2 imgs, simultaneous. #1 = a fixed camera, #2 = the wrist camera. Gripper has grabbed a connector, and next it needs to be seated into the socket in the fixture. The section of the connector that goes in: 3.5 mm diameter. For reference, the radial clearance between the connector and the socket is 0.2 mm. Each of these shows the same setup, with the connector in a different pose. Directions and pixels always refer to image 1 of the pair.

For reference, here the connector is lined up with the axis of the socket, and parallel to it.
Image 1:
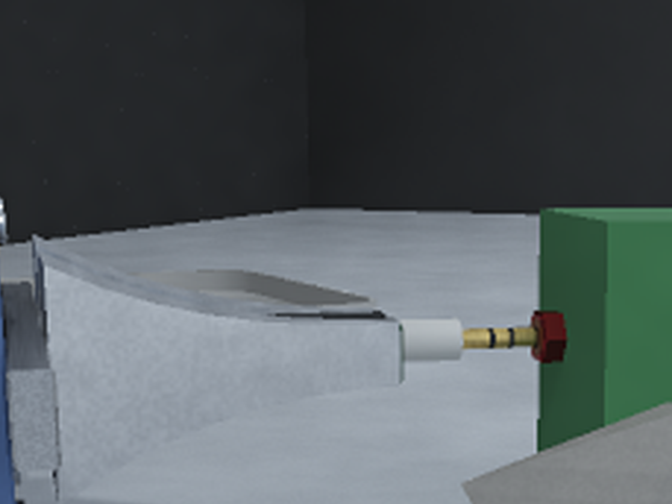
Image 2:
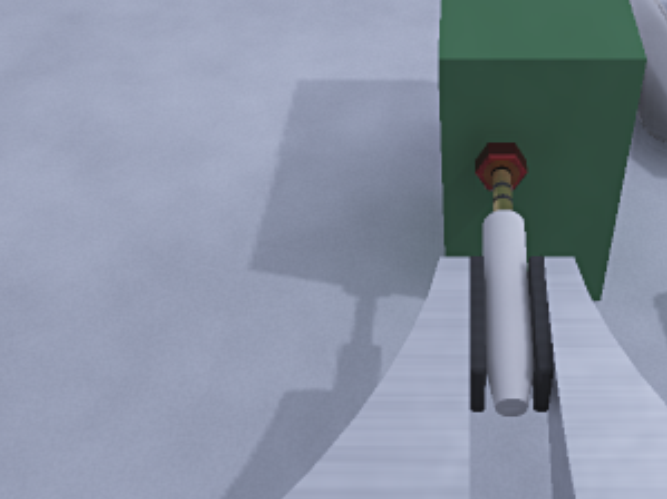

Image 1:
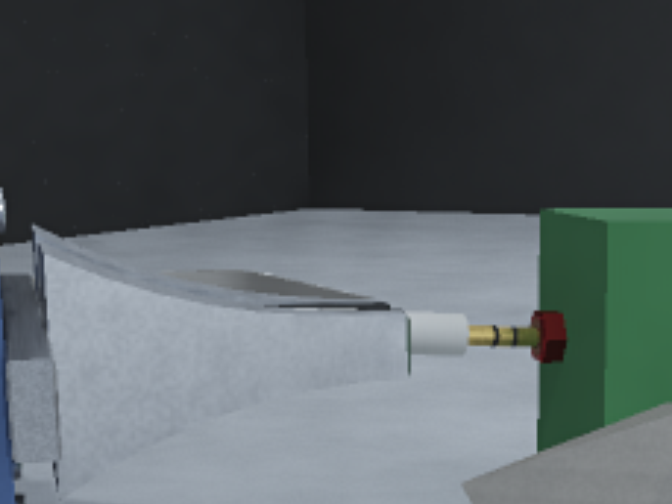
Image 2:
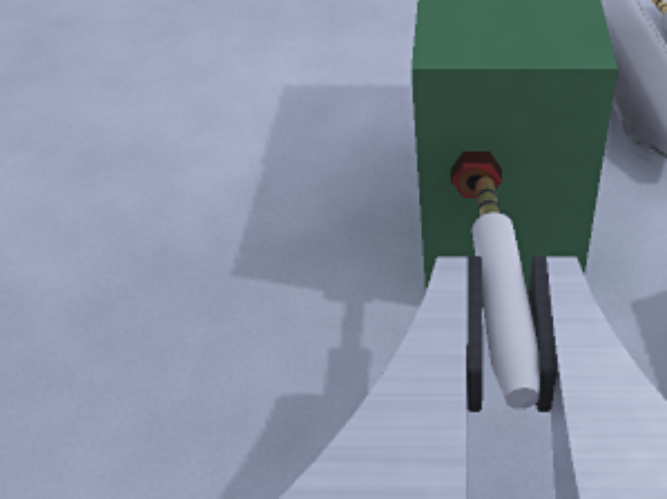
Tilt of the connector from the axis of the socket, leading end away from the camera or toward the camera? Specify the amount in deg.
Away, 6°
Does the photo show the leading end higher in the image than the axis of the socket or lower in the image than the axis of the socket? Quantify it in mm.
0 mm
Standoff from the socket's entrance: 0 mm

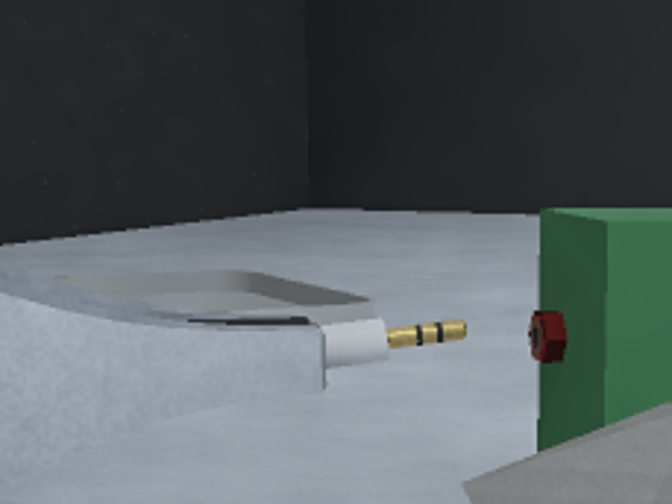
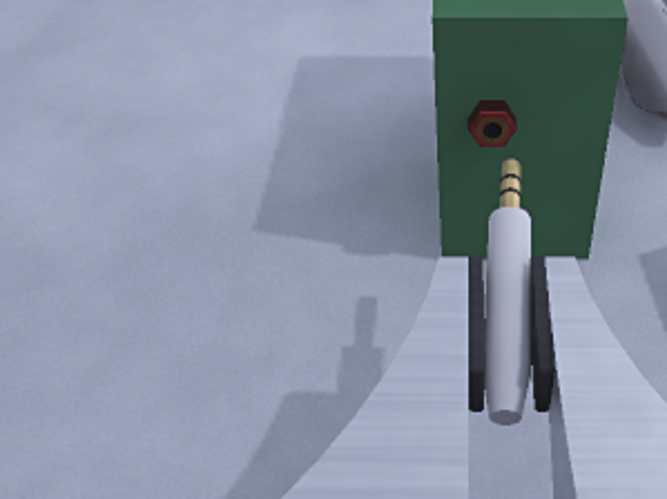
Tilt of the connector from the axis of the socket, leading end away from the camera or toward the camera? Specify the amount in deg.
Toward, 3°
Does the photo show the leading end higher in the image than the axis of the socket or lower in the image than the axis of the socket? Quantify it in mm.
Higher, 2 mm
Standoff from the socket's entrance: 14 mm

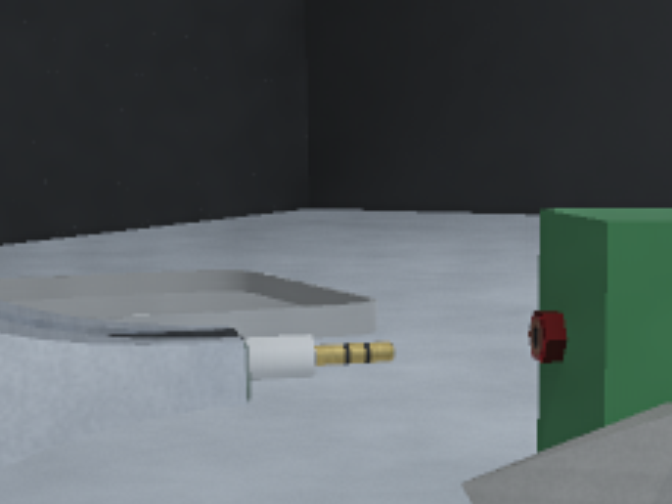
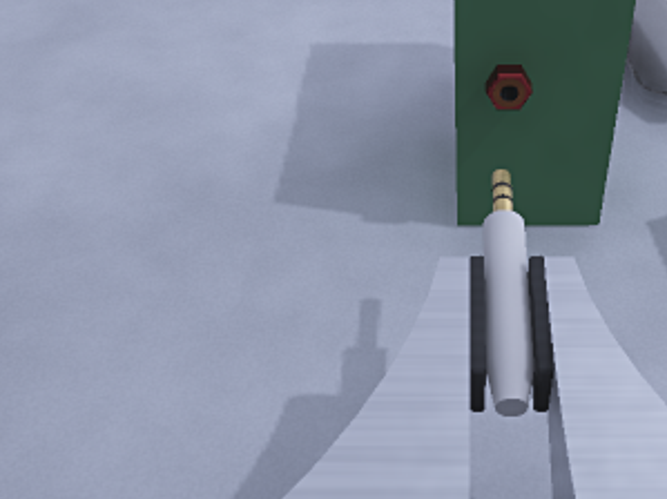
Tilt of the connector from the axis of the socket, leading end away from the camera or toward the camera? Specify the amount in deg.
Toward, 1°
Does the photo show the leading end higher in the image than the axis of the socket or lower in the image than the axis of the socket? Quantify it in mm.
Lower, 2 mm
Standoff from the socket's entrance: 25 mm
